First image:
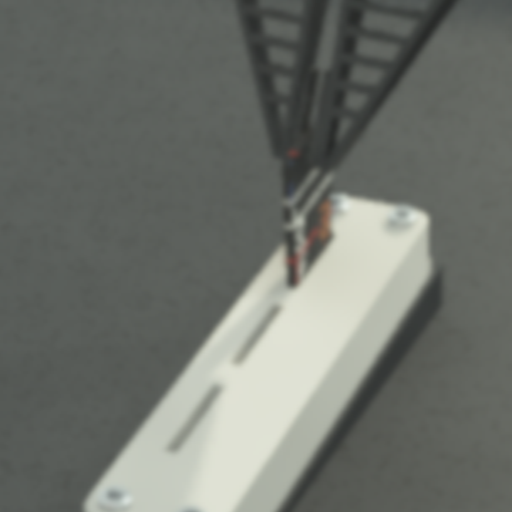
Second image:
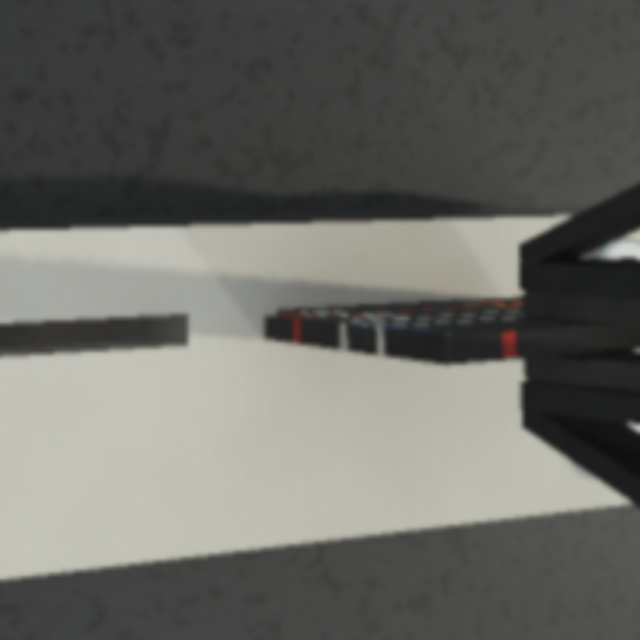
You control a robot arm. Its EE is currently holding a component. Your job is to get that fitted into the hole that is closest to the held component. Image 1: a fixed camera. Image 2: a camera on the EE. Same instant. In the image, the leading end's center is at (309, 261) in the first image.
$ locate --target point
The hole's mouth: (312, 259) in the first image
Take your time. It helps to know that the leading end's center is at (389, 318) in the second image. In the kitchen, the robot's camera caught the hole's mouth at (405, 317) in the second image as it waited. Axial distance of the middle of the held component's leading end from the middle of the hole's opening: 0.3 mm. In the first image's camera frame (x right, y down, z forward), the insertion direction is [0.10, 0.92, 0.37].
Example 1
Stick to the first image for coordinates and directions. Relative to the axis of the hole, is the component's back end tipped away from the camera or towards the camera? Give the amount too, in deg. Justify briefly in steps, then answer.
Leading end at (309, 261)
30 mm back along its center line: (306, 145)
If it were straight, that would be at (304, 144)
The difference has a component of 0.9 px towards the camera
At about 2.19 px/mm, that's 0.9 / 2.19 = 0.4 mm
Its back end leans asin(0.4 / 30) = 1° that way, so its leading end points away from the camera
=> 1 deg towards
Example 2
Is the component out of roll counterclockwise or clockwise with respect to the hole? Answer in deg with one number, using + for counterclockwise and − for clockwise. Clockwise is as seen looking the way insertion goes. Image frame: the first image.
1
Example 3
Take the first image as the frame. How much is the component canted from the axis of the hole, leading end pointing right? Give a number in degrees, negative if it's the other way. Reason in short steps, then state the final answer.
Leading end at (309, 261)
30 mm back along its center line: (306, 145)
If it were straight, that would be at (304, 144)
The difference has a component of 1.7 px right
At about 4.58 px/mm, that's 1.7 / 4.58 = 0.4 mm
Its back end leans asin(0.4 / 30) = 1° that way, so its leading end points left
=> -1
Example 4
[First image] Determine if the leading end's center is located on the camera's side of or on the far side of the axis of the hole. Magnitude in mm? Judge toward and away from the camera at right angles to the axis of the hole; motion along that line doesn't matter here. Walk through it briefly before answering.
The first image: leading end at (309, 261), hole at (312, 259)
The second image: leading end at (389, 318), hole at (405, 317)
Let g be the gap along the axis, d the offset away from the first image's camera, and s the offset to the right in the first image
s ≈ -0.7 mm
In the first image it looks -0.6 mm out along the axis: 0.85 g + 0.52 d = -0.6
In the second image it looks -1.4 mm out along the axis: 0.47 g + 0.78 d + 0.41 s = -1.4
Solving: g = 0.3 mm, d = -1.6 mm
=> 1.6 mm to the camera's side
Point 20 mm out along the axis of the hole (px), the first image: (309, 181)
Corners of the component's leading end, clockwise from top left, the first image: (324, 234), (332, 236), (295, 290), (286, 288)
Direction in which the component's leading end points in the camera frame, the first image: [0.09, 0.92, 0.38]
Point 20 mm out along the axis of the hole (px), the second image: (527, 323)
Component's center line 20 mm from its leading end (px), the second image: (509, 329)
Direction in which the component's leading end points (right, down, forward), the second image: [-0.39, 0.04, 0.92]
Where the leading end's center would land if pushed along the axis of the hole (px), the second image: (388, 318)
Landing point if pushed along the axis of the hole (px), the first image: (309, 262)
